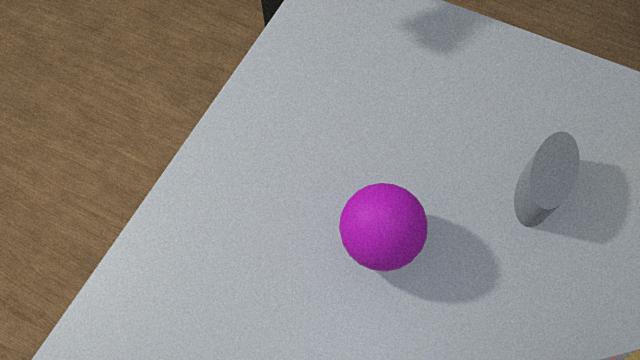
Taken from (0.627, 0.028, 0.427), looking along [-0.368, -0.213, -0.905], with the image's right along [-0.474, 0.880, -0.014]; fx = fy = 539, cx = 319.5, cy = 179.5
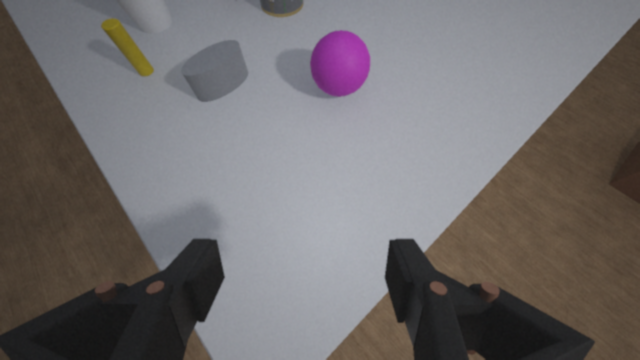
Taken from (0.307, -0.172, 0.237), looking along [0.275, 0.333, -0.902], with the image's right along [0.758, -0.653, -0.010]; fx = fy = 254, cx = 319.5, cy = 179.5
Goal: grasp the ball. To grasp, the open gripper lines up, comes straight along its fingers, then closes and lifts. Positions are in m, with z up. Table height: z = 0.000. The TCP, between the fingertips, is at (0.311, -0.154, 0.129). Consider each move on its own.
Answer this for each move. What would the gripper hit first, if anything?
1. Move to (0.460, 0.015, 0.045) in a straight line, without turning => The ball
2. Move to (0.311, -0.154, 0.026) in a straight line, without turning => Nothing
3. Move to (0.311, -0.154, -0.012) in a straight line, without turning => The table
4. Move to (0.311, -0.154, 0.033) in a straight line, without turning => Nothing
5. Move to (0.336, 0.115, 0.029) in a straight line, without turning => The oval plastic block
